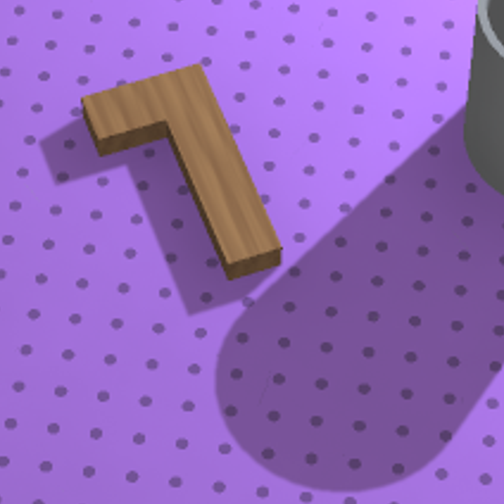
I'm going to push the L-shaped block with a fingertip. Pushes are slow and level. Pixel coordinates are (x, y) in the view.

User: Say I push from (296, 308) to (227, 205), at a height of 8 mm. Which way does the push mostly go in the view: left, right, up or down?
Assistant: up

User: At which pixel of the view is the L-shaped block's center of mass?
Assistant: (192, 157)

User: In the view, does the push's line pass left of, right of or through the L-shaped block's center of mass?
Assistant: Through it

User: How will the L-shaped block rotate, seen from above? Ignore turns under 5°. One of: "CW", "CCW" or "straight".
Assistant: straight
